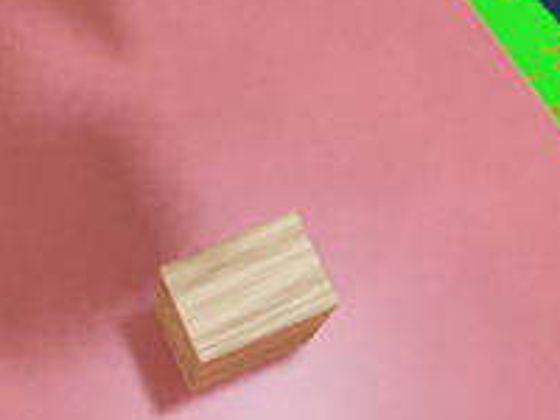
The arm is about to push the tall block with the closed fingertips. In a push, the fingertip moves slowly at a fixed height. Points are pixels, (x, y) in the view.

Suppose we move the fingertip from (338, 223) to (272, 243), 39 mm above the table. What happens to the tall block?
It slides, and turns counterclockwise by about 15° (seen from above).
